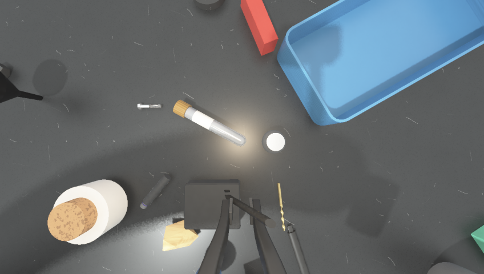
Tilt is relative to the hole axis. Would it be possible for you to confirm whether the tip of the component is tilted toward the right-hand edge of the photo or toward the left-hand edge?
It is tilted toward the left-hand edge.
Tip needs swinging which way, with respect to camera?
Toward the camera.
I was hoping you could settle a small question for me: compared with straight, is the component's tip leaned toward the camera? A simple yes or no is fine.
No
